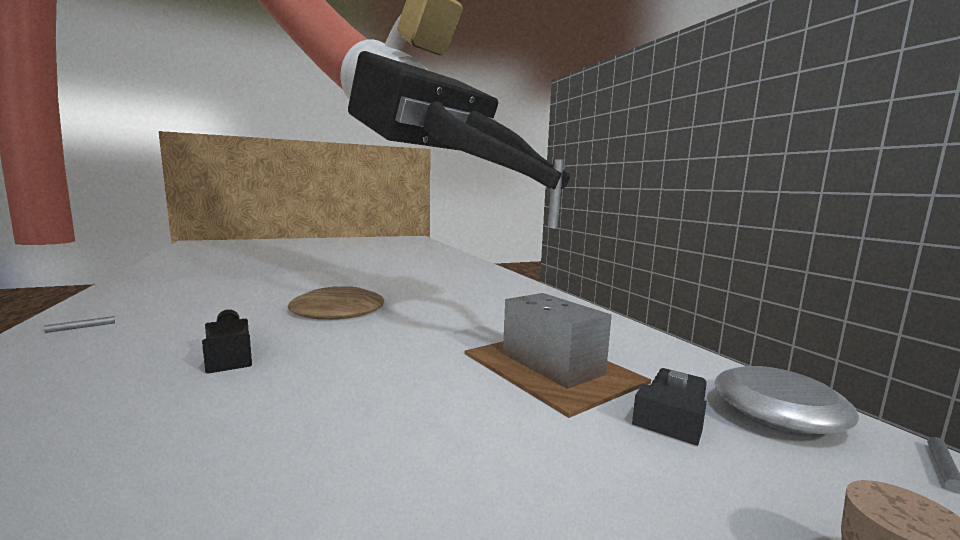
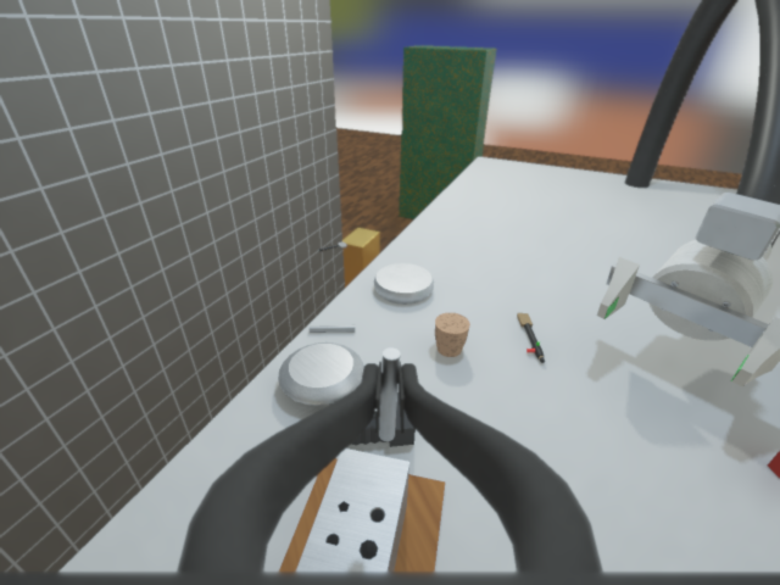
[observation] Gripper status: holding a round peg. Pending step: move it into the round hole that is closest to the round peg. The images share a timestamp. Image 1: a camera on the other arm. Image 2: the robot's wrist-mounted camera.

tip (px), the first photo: (552, 227)
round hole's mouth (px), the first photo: (547, 308)
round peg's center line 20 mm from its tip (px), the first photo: (555, 196)
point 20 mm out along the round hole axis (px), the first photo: (549, 279)
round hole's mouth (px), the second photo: (377, 514)
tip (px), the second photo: (386, 435)
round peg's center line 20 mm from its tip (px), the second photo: (388, 399)
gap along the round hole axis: 55.4 mm
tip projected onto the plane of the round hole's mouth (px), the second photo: (385, 509)
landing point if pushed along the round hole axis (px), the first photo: (547, 310)
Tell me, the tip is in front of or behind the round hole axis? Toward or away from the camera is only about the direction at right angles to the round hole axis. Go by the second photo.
behind
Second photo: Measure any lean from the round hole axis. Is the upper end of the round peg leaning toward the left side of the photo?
No
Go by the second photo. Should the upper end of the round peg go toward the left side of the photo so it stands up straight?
Yes
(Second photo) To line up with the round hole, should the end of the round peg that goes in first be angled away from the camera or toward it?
away
